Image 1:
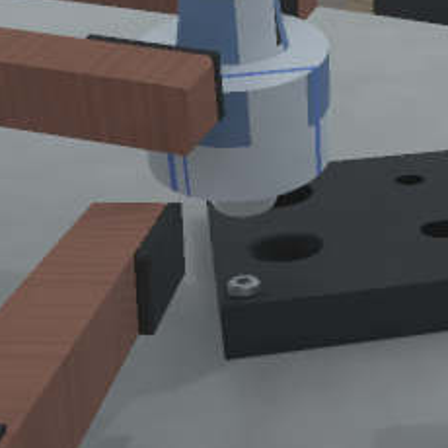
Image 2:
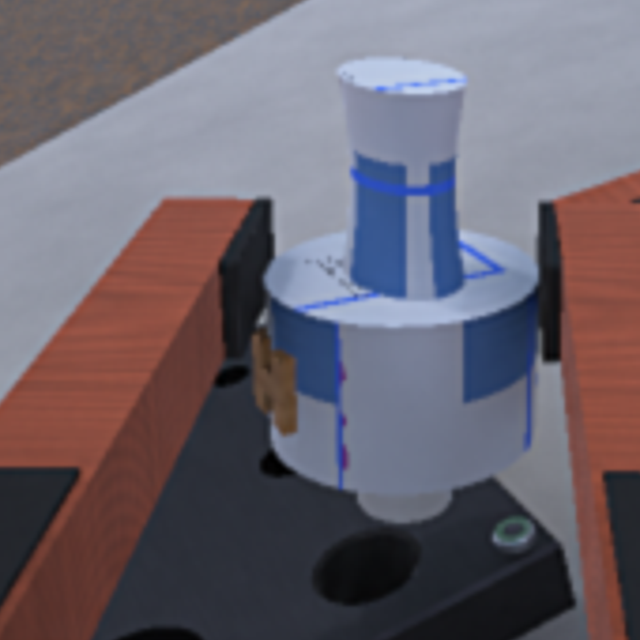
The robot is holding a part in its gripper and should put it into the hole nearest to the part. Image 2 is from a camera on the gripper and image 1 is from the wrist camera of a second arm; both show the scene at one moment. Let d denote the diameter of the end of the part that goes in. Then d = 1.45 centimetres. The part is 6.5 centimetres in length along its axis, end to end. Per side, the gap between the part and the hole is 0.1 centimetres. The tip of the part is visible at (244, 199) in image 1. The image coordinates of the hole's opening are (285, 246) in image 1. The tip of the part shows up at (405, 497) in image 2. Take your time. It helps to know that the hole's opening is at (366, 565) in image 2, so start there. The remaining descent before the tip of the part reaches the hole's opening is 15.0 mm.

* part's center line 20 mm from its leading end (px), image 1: (238, 120)
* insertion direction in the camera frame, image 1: [0.03, 0.94, 0.34]
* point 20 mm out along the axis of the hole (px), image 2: (336, 463)
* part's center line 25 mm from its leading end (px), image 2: (403, 346)
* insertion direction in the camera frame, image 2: [0.19, 0.90, 0.40]
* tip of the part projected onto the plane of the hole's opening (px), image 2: (426, 574)
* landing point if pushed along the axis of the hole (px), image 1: (250, 261)
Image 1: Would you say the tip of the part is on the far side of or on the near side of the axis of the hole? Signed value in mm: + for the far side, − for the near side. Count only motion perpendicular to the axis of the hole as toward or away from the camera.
-7
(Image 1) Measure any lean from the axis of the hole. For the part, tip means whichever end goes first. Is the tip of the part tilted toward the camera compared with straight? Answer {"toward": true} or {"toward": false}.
{"toward": false}
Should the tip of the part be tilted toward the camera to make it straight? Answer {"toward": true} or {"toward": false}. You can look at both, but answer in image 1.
{"toward": true}
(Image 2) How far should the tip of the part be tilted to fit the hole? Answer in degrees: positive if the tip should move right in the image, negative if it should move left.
+13°
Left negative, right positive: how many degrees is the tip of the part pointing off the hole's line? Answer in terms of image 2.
-13°
